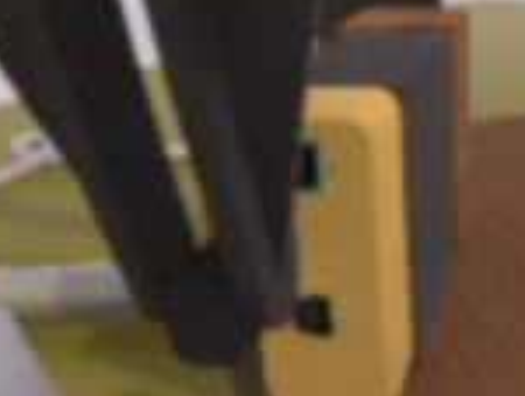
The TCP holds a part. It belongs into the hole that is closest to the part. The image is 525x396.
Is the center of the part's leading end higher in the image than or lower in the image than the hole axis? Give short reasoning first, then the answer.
Leading end at [281, 225], hole at [297, 166]
Gap along the axis ≈ 7.4 mm
Pushed straight in, it lands at [293, 210]
Its miss has a component of 45.0 px toward the bottom of the picture
Scale that way ≈ 5.3 px/mm
Offset = 45.0 / 5.3 = 8.5 mm
So: lower
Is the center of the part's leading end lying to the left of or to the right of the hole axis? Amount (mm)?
left, 1.6 mm
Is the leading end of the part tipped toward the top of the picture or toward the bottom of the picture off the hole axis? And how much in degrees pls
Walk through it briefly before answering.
Leading end at [281, 225]
30 mm back along its center line: [222, 301]
If it were straight, that would be at [222, 301]
The difference has a component of 0.0 px toward the bottom of the picture
At about 6.35 px/mm, that's 0.0 / 6.35 = 0.0 mm
Its back end leans asin(0.0 / 30) = 0° that way
So: 0°
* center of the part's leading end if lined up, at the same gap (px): [285, 179]
